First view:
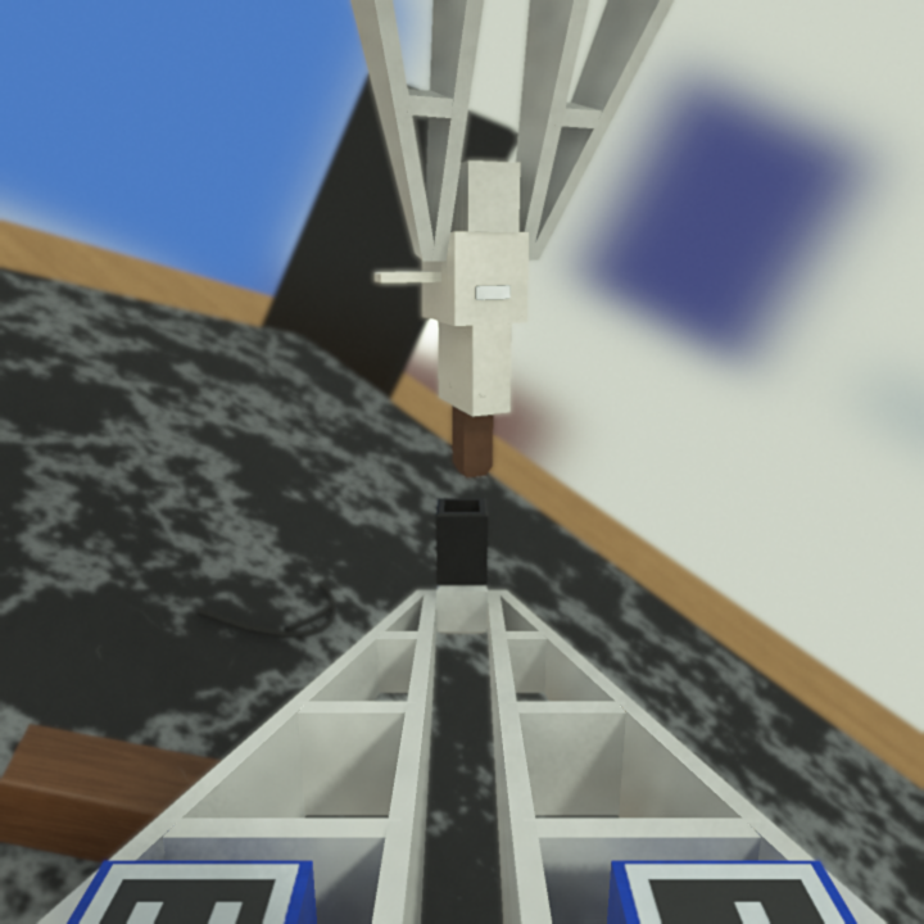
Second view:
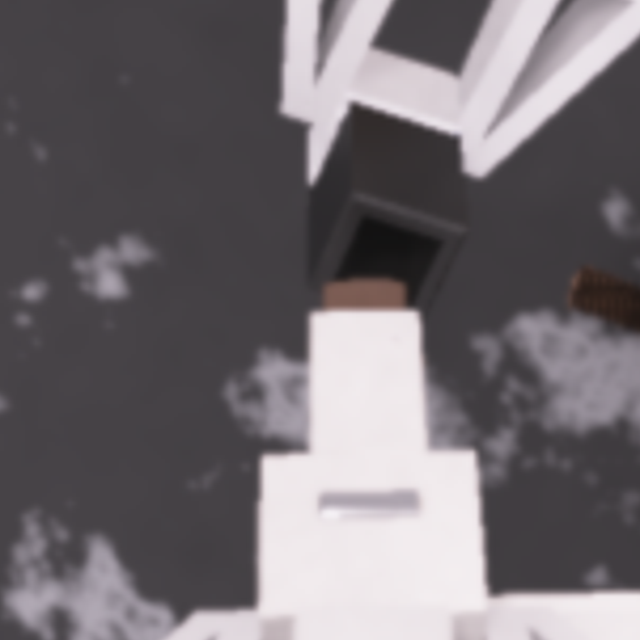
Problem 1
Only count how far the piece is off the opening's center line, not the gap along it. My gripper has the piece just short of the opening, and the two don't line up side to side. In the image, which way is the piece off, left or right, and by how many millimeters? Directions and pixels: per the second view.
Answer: Left, 1.8 mm

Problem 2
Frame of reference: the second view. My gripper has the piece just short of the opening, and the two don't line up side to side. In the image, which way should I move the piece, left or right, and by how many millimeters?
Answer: Right, 1.8 mm

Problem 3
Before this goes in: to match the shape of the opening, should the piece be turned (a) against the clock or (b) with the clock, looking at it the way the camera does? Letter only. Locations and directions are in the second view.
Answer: b
